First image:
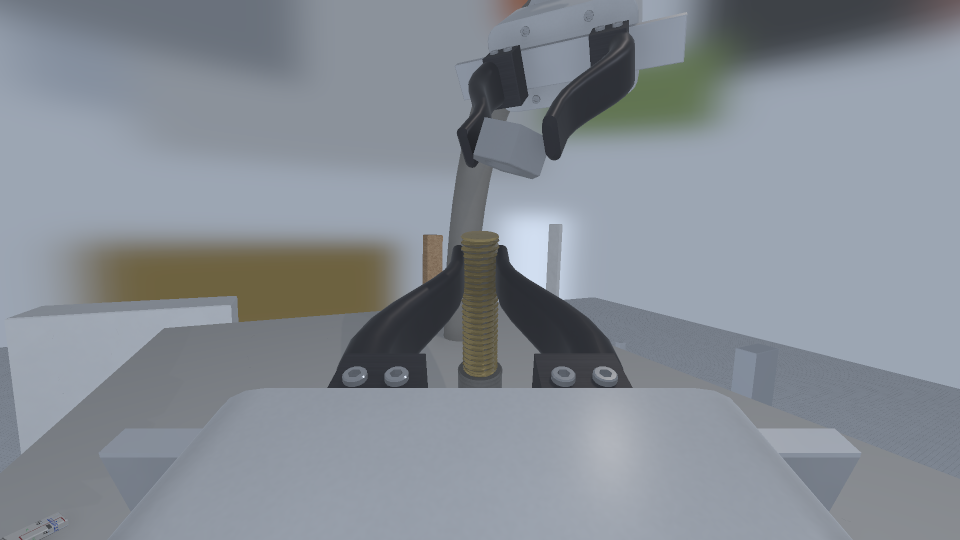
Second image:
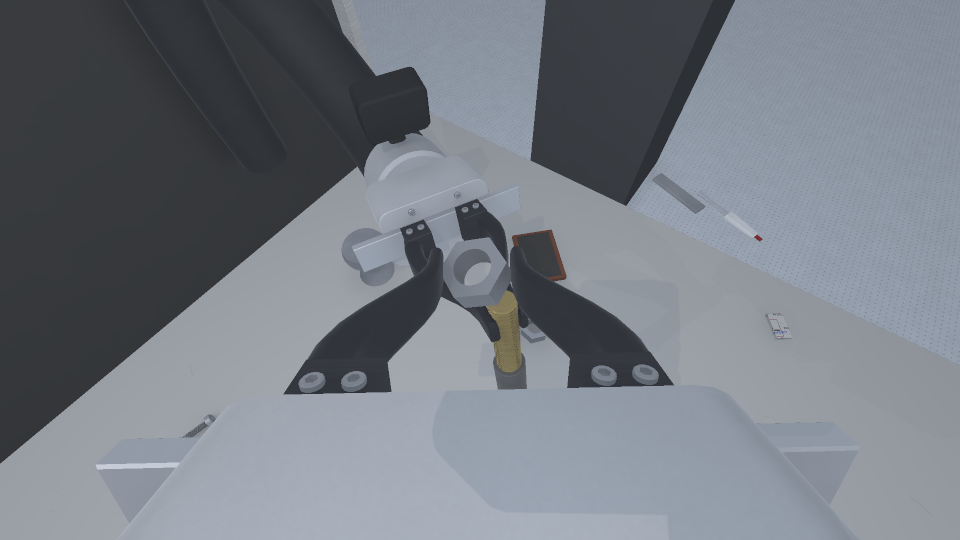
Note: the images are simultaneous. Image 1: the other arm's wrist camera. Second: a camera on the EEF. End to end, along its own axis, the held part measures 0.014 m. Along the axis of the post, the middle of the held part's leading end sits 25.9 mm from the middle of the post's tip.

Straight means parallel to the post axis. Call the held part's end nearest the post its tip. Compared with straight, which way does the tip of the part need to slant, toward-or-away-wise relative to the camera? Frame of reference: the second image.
Toward the camera
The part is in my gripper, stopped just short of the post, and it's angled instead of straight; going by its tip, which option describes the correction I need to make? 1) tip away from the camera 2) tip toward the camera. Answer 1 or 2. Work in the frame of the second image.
2
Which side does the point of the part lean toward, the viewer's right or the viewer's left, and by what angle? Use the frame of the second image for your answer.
The viewer's right, 13°
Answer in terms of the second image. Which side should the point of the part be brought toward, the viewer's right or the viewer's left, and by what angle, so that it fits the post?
The viewer's left, 13°
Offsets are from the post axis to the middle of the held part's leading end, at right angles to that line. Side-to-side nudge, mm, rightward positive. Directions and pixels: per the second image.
7.9 mm
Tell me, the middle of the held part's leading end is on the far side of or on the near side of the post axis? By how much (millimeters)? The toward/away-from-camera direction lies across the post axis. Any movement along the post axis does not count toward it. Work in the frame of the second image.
Near side, 6.1 mm
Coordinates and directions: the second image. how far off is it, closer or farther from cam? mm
closer, 6.1 mm
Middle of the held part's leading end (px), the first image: (504, 167)
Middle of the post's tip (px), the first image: (480, 234)
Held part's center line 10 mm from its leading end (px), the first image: (512, 142)
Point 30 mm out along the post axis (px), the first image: (480, 157)
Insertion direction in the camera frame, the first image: [0.00, 0.94, 0.33]
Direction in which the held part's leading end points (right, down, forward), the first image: [-0.30, 0.94, 0.15]
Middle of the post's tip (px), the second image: (502, 301)
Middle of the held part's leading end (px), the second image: (481, 279)
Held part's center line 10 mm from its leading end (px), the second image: (474, 270)
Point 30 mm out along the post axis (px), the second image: (497, 260)
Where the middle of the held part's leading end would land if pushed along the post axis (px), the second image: (487, 313)
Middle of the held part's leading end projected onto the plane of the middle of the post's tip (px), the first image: (503, 233)
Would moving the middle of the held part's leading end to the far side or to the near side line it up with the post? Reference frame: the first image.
Near side
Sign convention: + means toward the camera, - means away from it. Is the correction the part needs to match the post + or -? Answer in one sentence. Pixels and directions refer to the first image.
The correction is +.
